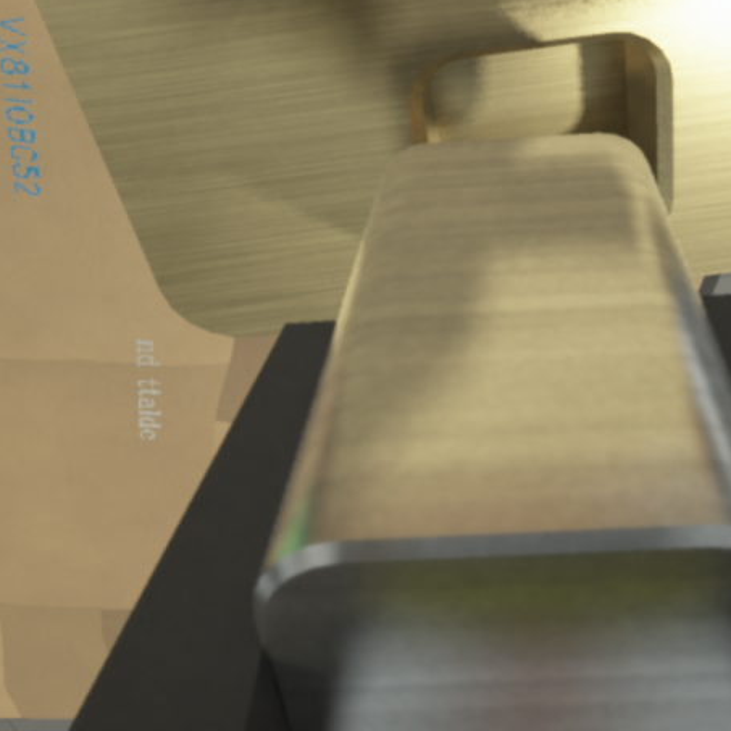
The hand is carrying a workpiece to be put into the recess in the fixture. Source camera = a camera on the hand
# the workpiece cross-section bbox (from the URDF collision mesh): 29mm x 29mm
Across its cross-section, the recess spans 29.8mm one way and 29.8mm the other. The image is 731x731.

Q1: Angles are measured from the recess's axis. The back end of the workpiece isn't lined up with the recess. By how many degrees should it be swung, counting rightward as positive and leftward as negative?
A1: +3.4°

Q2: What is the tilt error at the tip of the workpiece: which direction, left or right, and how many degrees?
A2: Right, 3.4°

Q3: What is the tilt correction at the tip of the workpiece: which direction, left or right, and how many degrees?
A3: Left, 3.4°

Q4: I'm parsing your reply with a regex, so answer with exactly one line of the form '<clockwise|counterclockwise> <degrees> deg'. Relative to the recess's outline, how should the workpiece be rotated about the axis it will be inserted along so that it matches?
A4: counterclockwise 3.0 deg

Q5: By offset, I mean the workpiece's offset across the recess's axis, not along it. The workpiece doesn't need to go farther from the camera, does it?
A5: No, it doesn't.

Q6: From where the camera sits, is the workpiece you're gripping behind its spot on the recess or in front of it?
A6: Behind

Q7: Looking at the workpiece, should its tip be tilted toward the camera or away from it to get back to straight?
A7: toward

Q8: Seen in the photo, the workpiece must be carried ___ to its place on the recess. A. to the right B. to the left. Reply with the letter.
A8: A

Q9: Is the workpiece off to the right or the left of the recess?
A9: It's off to the left.

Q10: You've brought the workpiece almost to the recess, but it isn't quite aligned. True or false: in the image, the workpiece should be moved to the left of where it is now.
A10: False
